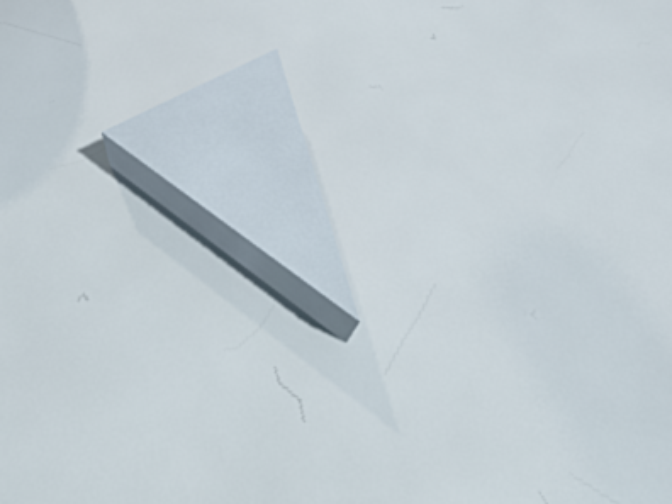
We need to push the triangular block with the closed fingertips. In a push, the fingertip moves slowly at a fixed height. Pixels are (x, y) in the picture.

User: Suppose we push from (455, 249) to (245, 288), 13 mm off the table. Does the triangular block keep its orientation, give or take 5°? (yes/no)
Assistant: no
